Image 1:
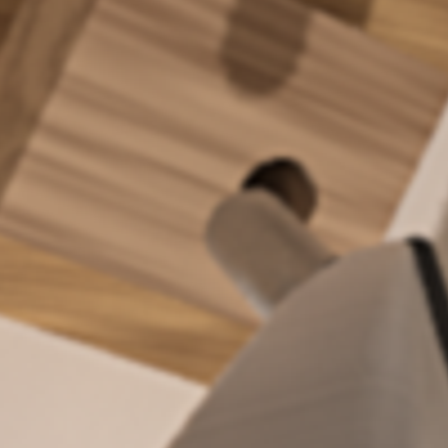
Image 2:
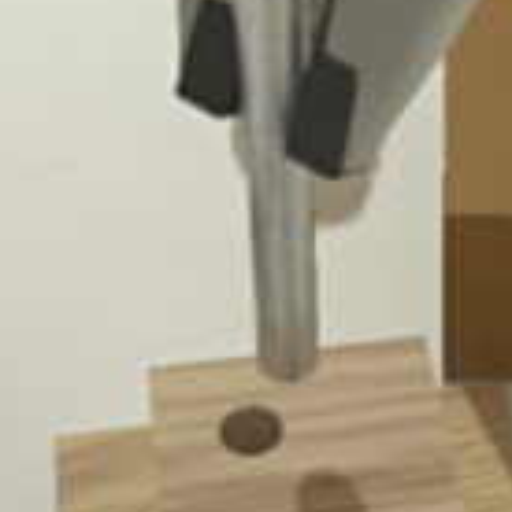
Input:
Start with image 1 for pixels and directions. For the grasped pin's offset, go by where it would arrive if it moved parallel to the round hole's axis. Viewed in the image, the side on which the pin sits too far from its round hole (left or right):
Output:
Left
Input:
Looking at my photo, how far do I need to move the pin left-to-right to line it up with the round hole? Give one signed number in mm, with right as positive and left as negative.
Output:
+5.8 mm
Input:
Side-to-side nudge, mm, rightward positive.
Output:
5.8 mm
